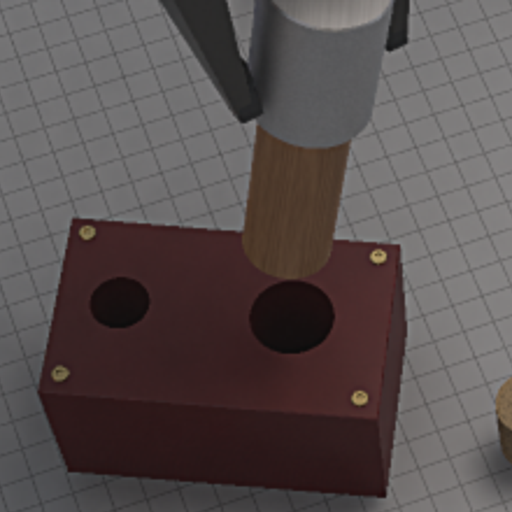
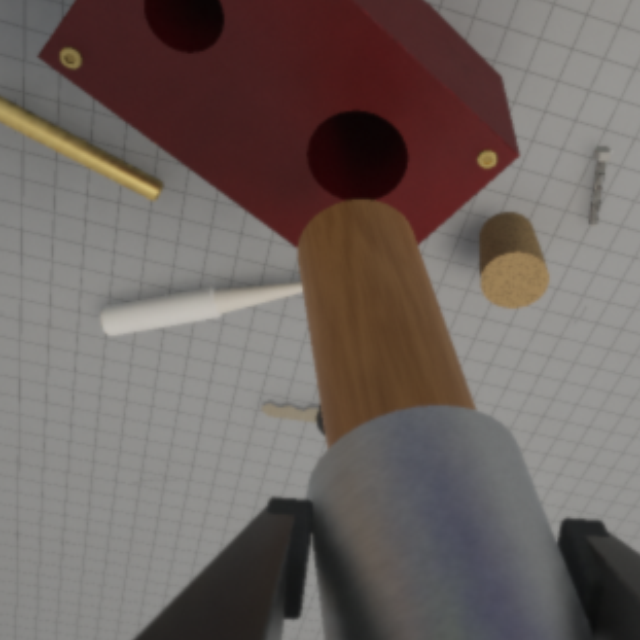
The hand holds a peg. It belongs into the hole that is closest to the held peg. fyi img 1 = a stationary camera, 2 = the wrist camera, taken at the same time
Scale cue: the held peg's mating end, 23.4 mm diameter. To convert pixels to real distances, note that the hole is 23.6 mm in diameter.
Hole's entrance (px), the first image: [292, 316]
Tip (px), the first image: [287, 242]
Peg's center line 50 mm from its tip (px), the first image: [306, 119]
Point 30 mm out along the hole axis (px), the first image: [282, 259]
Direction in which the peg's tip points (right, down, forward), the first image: [-0.21, 0.49, 0.85]
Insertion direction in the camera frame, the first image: [-0.04, 0.41, 0.91]
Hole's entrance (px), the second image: [357, 158]
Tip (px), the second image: [356, 250]
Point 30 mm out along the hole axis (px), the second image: [350, 226]
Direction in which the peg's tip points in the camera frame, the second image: [-0.20, -0.63, 0.75]
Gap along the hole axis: 38 mm
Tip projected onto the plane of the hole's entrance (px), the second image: [365, 161]
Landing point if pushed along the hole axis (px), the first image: [298, 315]
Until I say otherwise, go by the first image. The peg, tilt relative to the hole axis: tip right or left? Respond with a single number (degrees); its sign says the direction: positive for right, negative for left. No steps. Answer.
-10.8
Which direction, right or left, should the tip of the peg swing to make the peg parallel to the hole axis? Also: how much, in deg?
Right, 10.8°
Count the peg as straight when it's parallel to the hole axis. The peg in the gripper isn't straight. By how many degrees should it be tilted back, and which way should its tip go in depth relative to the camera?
3.6°, tip away from the camera
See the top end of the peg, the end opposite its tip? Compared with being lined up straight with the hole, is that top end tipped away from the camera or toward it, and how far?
Away from the camera, 3.6 degrees.
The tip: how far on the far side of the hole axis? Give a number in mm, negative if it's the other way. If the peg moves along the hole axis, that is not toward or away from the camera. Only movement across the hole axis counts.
0
